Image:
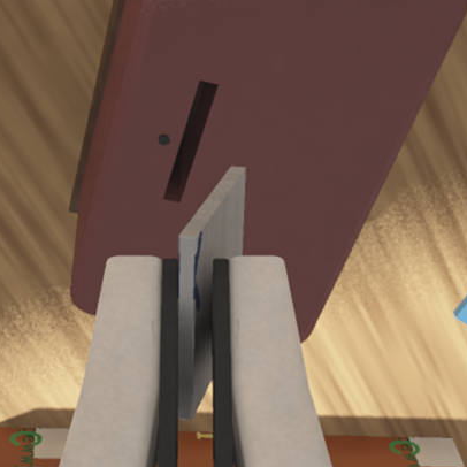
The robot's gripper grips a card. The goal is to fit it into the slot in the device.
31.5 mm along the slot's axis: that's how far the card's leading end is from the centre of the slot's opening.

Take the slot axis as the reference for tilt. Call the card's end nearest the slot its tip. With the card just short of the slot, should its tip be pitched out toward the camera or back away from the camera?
Out toward the camera
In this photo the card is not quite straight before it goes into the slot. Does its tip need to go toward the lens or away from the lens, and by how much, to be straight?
Toward the lens, 22°
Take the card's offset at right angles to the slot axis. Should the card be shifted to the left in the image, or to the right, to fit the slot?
It should be shifted to the left.
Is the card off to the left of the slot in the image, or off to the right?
It's off to the right.
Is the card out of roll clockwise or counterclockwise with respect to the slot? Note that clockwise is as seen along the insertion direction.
counterclockwise
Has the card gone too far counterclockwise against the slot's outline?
Yes
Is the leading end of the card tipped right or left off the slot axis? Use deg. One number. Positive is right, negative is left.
12
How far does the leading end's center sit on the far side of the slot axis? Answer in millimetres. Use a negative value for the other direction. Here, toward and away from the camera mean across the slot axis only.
-4.5
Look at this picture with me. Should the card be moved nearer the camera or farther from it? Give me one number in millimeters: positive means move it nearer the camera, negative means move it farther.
-4.5 mm
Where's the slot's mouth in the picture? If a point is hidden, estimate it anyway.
(189, 144)
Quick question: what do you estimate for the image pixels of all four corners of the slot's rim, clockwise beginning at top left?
(199, 80), (218, 84), (180, 202), (162, 199)
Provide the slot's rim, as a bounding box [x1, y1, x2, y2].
[162, 80, 218, 202]
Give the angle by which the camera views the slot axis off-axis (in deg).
36
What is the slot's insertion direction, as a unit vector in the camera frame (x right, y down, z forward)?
[-0.01, -0.72, 0.69]
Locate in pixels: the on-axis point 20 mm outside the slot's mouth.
(189, 221)
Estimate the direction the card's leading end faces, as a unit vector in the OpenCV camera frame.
[0.22, -0.40, 0.89]
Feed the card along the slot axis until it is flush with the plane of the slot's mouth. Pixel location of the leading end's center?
(229, 121)
